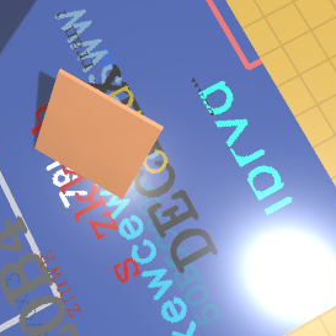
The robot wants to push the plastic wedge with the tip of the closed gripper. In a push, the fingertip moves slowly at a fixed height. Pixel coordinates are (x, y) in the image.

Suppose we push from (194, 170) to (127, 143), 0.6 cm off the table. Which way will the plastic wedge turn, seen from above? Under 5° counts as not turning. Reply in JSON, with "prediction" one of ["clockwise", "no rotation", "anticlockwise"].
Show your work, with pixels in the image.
In the image, it goes mostly left.
The center of mass is at (100, 130).
The push's line passes through the center of mass.
Pushing left, through the center of mass, slides it with almost no turn.
Answer: {"prediction": "no rotation"}
